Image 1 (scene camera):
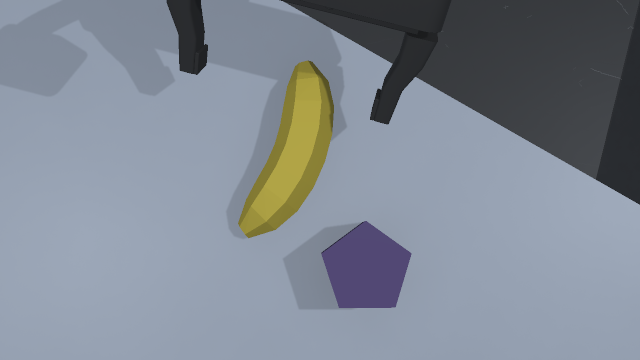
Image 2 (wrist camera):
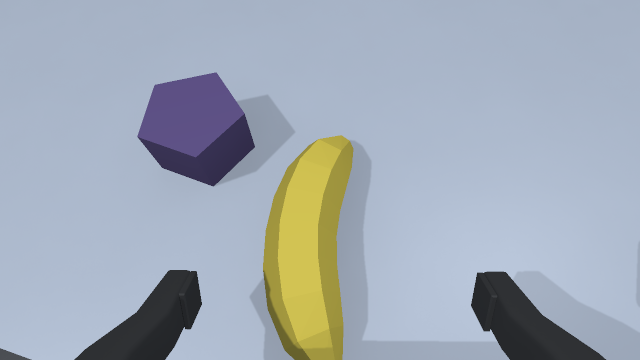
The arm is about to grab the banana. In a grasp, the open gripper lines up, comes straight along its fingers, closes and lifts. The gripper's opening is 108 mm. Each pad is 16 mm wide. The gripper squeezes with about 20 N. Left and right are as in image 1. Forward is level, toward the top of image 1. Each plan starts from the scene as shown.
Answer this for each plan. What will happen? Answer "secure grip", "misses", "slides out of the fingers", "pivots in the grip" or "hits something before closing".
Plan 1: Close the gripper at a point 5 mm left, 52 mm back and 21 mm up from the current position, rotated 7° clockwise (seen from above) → misses
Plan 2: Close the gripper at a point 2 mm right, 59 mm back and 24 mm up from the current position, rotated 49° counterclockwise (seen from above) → misses
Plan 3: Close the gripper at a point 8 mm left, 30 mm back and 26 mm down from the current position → secure grip
